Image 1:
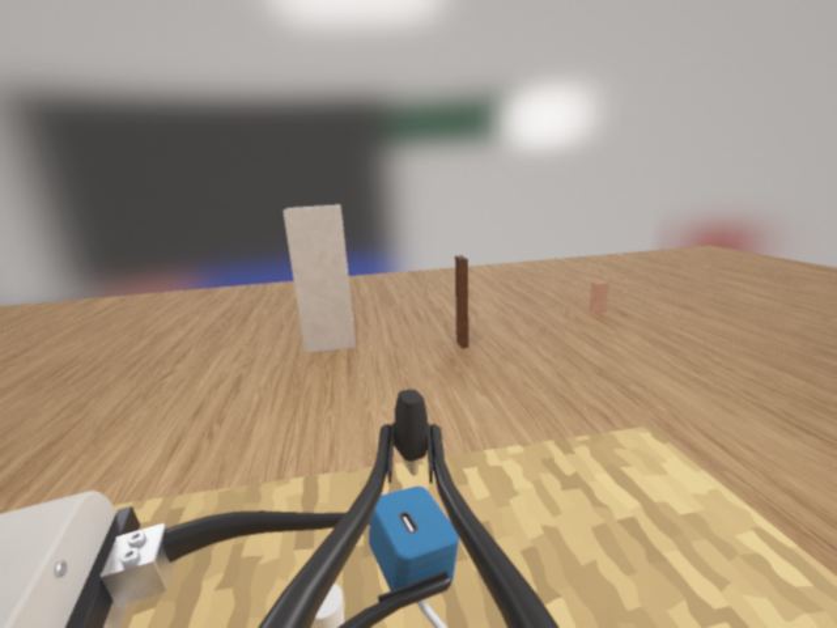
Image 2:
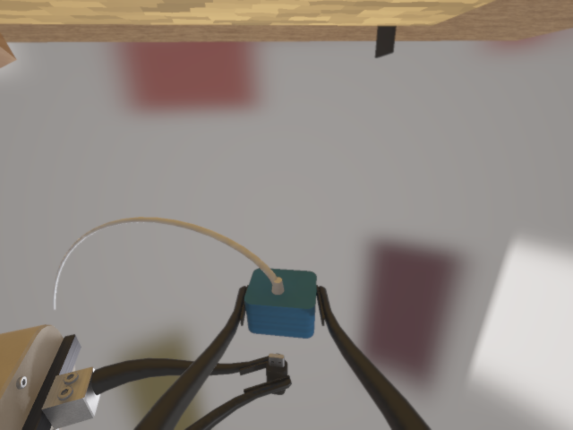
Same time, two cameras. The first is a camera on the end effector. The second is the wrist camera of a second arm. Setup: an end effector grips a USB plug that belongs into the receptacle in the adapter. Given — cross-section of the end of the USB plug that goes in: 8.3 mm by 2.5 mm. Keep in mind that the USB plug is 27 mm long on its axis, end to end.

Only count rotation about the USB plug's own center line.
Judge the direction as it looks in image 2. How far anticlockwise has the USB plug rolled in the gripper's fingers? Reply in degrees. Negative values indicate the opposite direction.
-26

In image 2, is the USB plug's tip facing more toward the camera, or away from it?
Toward

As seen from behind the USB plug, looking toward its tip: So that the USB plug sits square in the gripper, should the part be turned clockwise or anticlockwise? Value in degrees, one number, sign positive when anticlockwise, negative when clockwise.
-26
